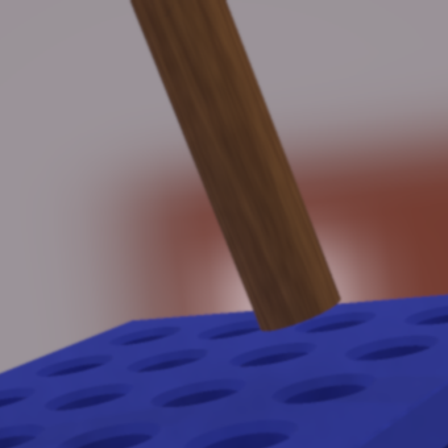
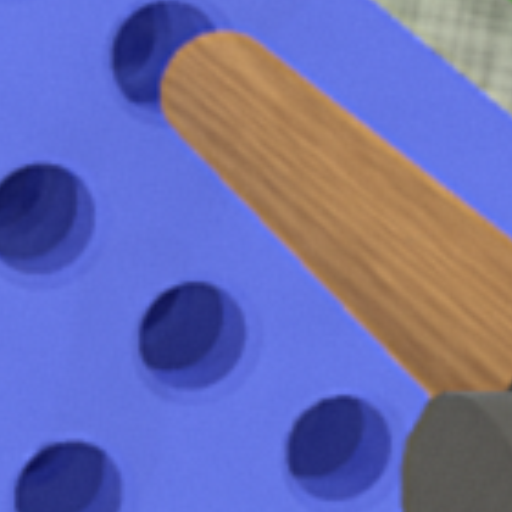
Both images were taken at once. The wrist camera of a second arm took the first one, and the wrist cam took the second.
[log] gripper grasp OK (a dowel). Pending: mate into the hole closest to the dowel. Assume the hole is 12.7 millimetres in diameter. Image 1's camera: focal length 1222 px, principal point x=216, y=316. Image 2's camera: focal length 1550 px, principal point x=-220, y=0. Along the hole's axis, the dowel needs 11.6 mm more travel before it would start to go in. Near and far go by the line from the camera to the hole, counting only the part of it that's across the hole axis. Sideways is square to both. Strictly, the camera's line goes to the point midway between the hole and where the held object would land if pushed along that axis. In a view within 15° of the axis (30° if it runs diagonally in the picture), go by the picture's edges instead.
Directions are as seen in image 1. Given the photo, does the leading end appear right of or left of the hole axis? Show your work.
Leading end at x=300, y=313, hole at x=323, y=388
Gap along the axis ≈ 11.6 mm
Pushed straight in, it lands at x=314, y=391
Its miss has a component of 9.4 px left
Scale that way ≈ 6.88 px/mm
Offset = 9.4 / 6.88 = 1.4 mm
Final answer: left

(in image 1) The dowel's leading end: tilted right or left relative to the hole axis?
right
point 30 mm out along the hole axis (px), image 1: x=286, y=185
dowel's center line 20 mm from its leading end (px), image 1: x=249, y=184
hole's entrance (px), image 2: x=171, y=58
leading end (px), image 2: x=218, y=88
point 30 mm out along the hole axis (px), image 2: x=291, y=105
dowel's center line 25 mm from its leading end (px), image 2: x=327, y=186
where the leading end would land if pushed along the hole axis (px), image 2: x=177, y=71

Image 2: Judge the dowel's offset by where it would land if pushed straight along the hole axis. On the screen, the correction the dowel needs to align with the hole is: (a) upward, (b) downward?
(a) upward
